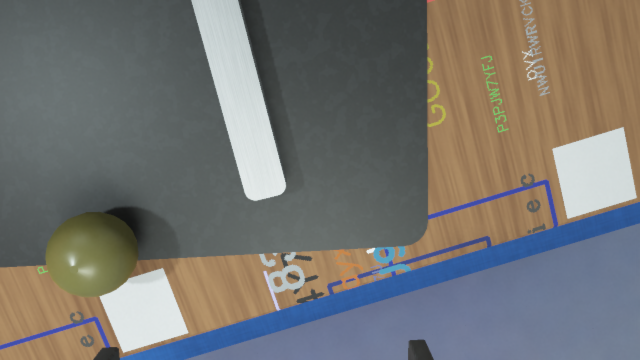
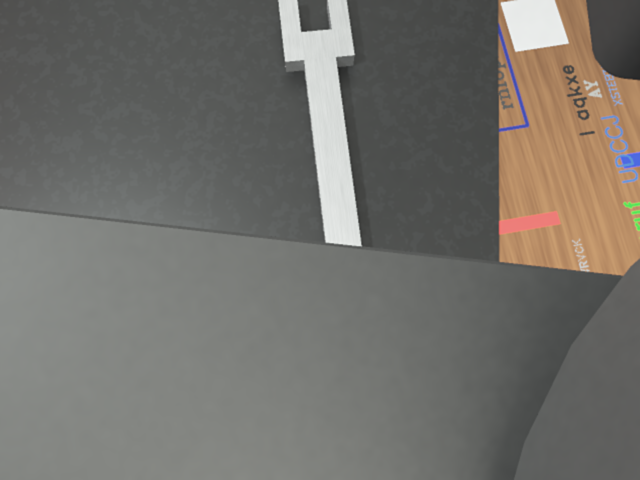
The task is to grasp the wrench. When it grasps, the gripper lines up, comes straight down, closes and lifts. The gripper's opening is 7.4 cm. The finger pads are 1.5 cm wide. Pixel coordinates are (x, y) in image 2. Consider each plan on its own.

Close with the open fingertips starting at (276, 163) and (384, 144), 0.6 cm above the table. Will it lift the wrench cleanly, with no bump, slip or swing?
Yes.

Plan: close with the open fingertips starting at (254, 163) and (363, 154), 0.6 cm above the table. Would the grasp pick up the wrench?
Yes.

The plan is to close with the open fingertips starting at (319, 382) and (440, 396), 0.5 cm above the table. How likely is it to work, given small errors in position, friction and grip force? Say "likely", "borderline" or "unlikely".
unlikely

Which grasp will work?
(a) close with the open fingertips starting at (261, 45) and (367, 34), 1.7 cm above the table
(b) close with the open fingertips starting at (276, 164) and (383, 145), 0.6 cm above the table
(b)

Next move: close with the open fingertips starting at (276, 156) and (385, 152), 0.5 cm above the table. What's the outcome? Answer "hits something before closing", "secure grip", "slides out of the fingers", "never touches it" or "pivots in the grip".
secure grip

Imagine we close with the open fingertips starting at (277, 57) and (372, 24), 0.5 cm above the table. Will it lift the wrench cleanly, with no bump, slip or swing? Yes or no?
No
